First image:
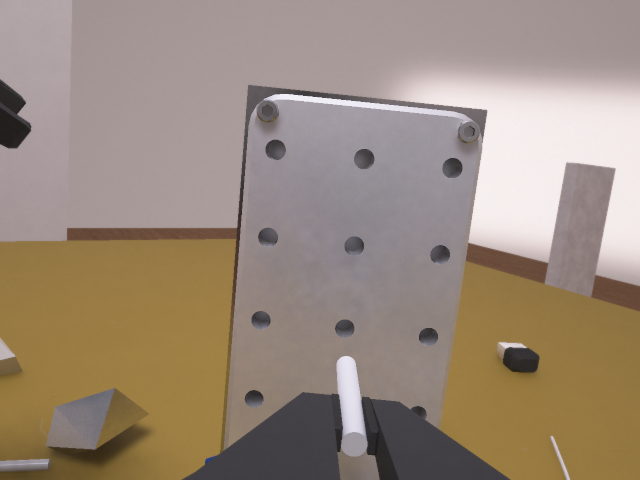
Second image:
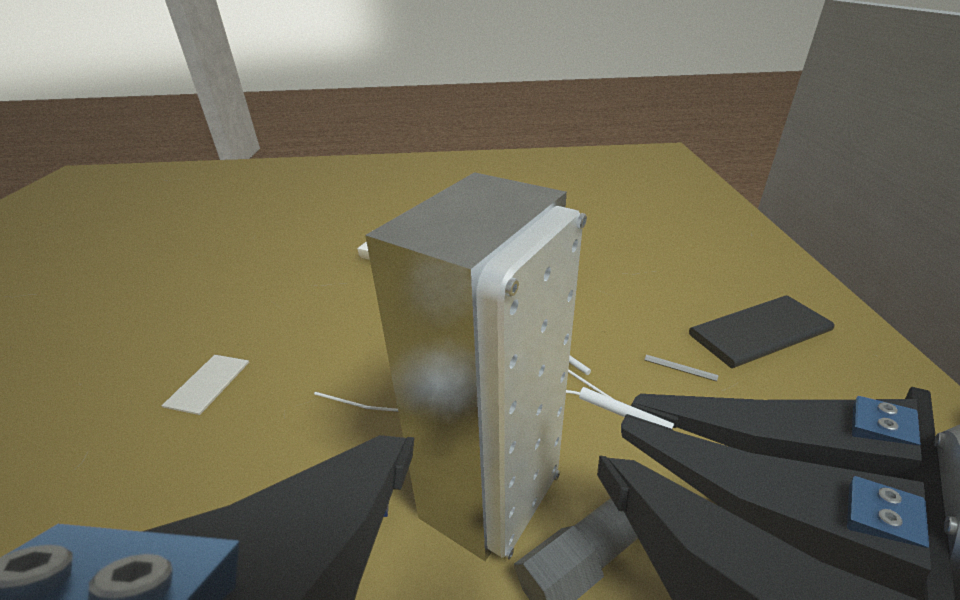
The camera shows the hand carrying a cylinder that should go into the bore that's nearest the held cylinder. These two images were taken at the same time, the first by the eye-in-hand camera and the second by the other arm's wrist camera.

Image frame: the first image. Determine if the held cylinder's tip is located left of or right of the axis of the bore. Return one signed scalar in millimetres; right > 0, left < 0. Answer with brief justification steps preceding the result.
Tip at [346, 365], bore at [344, 328]
Gap along the axis ≈ 19.8 mm
Pushed straight in, it lands at [343, 339]
Its miss has a component of 2.6 px left
Scale that way ≈ 3.24 px/mm
Offset = 2.6 / 3.24 = 0.8 mm
Answer: -0.8
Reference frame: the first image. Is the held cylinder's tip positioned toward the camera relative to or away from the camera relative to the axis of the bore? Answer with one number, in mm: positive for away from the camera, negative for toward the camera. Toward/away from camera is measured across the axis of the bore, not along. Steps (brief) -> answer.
The first image: tip at [346, 365], bore at [344, 328]
The second image: tip at [581, 392], bore at [541, 370]
Let g be the gap along the axis, d the offset away from the first image's camera, and s the offset to the right in the first image
s ≈ -0.8 mm
In the first image it looks 9.8 mm out along the axis: 0.33 g + 0.94 d + 0.01 s = 9.8
In the second image it looks 19.6 mm out along the axis: 0.95 g + 0.26 d + 0.16 s = 19.6
Solving: g = 19.8 mm, d = 3.5 mm
Answer: 3.5
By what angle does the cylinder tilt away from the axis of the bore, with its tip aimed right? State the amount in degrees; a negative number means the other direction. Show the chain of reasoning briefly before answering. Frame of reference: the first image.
Tip at [346, 365]
30 mm back along its center line: [351, 421]
If it were straight, that would be at [351, 421]
The difference has a component of 0.0 px left
At about 4.66 px/mm, that's 0.0 / 4.66 = 0.0 mm
Its rear end leans asin(0.0 / 30) = 0° that way
Answer: 0
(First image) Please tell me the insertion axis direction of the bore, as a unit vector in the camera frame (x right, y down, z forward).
[0.01, -0.16, 0.99]
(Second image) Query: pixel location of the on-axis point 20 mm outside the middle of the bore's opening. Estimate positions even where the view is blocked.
[582, 387]
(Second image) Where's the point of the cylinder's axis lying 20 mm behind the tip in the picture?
[626, 411]
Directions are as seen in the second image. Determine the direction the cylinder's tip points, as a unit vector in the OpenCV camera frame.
[-0.84, -0.30, 0.46]
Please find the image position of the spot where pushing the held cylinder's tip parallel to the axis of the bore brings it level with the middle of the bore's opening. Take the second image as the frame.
[541, 376]
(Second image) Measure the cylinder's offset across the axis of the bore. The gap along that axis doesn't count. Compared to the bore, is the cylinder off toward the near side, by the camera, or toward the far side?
Toward the far side, 2.5 mm.
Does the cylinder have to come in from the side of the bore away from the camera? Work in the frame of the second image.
Yes
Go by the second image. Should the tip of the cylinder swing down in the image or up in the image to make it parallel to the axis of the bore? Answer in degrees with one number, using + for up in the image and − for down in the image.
0
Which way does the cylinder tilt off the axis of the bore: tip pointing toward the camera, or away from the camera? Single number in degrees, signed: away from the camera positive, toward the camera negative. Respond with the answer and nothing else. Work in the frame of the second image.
0
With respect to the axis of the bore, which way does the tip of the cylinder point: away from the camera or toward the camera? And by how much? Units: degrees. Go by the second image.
0 degrees
